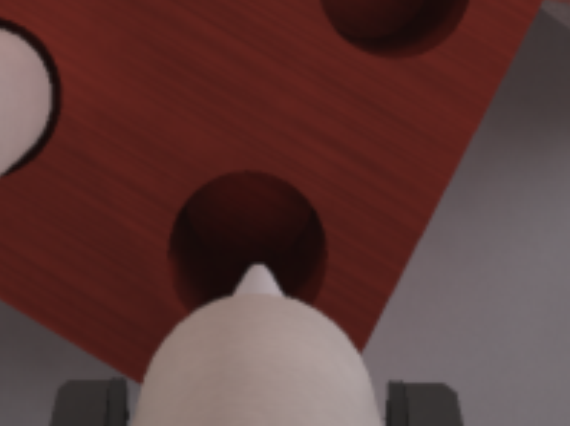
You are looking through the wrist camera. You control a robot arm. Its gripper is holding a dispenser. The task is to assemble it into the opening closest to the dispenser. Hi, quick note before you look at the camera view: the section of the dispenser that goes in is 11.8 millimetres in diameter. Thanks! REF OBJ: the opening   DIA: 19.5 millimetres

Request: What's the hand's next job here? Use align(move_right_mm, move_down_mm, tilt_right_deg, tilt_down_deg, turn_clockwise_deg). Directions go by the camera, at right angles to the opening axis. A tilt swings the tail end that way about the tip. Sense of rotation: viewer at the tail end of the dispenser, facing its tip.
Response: align(-1.3, 3.6, 0, 0, 0)
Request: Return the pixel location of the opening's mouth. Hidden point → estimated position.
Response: [247, 254]
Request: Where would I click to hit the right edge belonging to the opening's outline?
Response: [327, 254]
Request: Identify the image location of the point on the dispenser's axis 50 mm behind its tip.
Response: [257, 406]
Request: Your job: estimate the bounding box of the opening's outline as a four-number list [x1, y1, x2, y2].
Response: [168, 171, 327, 339]
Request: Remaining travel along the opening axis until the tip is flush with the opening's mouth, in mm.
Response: Can't tell exactly from nearly end-on: roughly 22 to 45 mm. A look from the side would settle it.
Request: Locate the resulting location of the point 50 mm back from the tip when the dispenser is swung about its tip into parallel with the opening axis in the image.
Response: [259, 406]
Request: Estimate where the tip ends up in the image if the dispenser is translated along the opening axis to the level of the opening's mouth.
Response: [257, 223]
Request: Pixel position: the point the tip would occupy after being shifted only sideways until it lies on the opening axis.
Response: [246, 314]
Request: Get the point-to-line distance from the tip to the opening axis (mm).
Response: 3.8 mm
